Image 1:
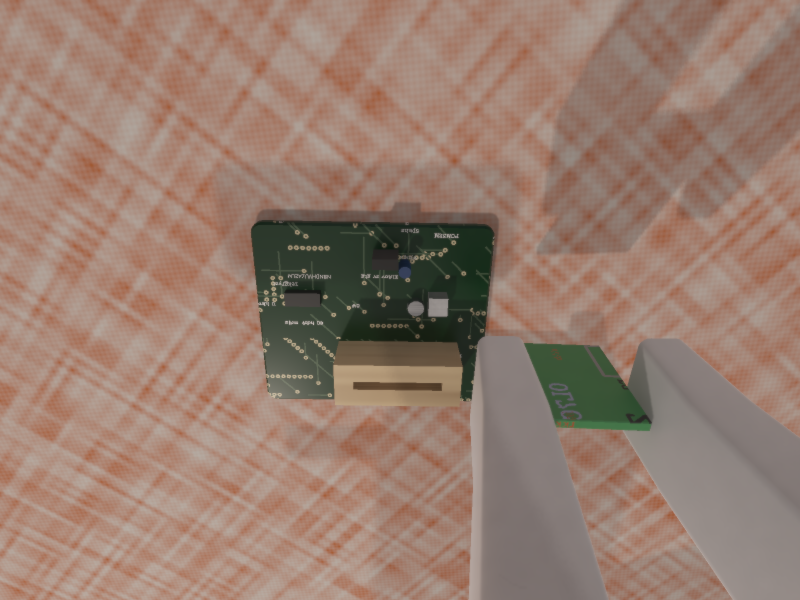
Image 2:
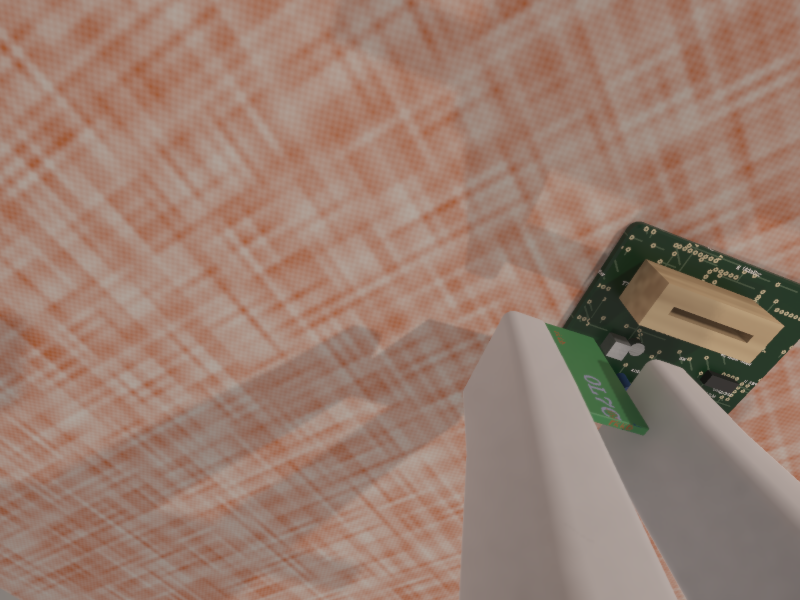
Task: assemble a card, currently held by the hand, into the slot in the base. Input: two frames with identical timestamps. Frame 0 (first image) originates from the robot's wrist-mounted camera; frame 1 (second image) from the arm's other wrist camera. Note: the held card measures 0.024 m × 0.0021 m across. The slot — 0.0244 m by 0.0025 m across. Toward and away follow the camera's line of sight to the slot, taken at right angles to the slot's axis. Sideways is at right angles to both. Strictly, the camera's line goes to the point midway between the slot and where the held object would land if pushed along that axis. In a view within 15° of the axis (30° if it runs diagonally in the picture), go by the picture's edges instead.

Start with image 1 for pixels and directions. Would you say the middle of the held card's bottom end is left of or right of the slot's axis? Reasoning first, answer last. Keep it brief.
Leading end at (551, 347), slot at (397, 386)
Gap along the axis ≈ 2.4 mm
Pushed straight in, it lands at (548, 342)
Its miss has a component of 156.8 px right
Scale that way ≈ 3.74 px/mm
Offset = 156.8 / 3.74 = 41.9 mm
Final answer: Right

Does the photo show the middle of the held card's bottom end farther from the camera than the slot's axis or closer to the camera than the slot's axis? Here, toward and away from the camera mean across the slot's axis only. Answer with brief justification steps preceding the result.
Image 1: leading end at (551, 347), slot at (397, 386)
Image 2: leading end at (549, 327), slot at (711, 325)
Let g be the gap along the axis, d the offset away from image 1's camera, and s the offset to the right in image 1
s ≈ 41.9 mm
In image 1 it looks -10.0 mm out along the axis: 0.55 g + 0.8 d - 0.23 s = -10.0
In image 2 it looks -21.2 mm out along the axis: 0.7 g - 0.44 d - 0.57 s = -21.2
Solving: g = 2.5 mm, d = -2.2 mm
Final answer: Closer

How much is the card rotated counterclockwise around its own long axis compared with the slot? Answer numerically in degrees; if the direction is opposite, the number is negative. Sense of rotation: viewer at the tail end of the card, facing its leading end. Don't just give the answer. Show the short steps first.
Across its leading end, its midline runs from (504, 345) to (597, 348)
Matched to the slot, that would run from (504, 345) to (597, 348)
So it's rolled about 0°
Final answer: 0

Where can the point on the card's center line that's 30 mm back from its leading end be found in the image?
(587, 418)

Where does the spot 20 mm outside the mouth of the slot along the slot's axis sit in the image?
(397, 433)

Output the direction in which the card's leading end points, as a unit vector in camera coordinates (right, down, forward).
[0.04, -0.40, 0.92]

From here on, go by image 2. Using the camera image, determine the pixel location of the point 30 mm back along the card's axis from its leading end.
(592, 411)

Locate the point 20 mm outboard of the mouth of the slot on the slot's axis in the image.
(759, 374)

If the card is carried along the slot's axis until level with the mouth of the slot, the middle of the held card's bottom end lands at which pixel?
(547, 322)
